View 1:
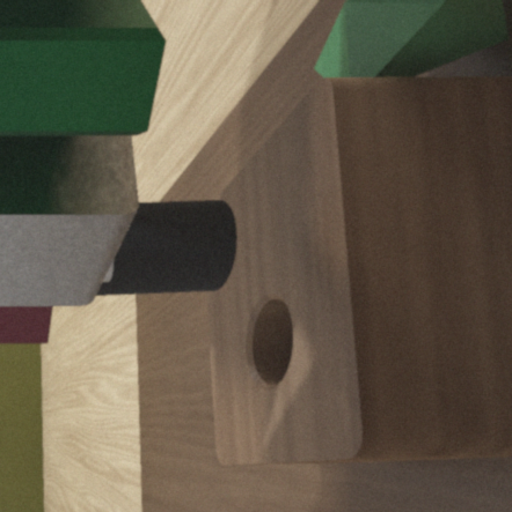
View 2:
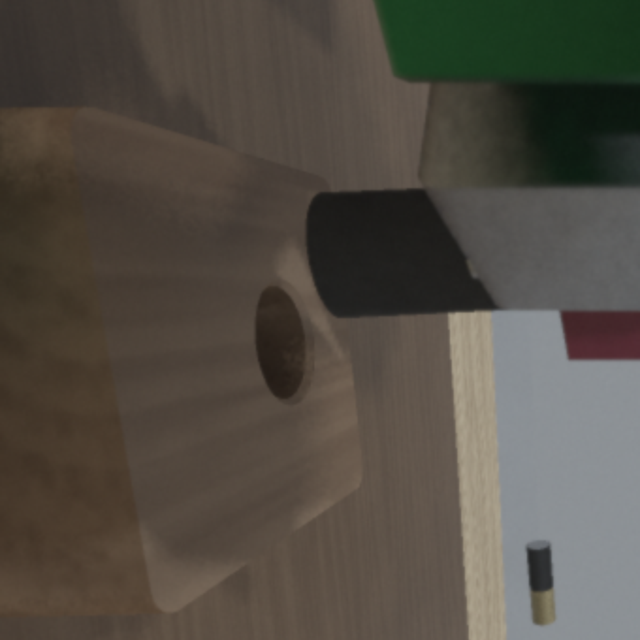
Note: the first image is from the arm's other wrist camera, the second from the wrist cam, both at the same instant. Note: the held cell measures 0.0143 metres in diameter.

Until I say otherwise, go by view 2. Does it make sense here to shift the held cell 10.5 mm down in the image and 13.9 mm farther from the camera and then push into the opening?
Yes. It's already straight, so go ahead.

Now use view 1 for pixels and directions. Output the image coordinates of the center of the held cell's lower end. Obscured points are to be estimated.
(217, 246)

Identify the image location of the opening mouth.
(267, 342)

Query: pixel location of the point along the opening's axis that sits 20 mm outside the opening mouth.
(156, 344)

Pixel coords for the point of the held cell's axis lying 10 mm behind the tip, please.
(157, 248)

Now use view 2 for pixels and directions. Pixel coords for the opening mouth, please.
(287, 342)

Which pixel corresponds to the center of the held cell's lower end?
(329, 256)

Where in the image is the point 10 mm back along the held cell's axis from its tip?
(415, 252)

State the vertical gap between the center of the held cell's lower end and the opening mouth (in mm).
12.5 mm

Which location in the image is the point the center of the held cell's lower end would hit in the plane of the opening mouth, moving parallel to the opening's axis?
(221, 258)

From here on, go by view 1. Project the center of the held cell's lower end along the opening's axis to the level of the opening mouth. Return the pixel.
(294, 245)

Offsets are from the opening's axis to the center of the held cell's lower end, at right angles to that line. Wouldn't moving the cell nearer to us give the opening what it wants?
No

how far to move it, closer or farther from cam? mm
farther, 6.4 mm
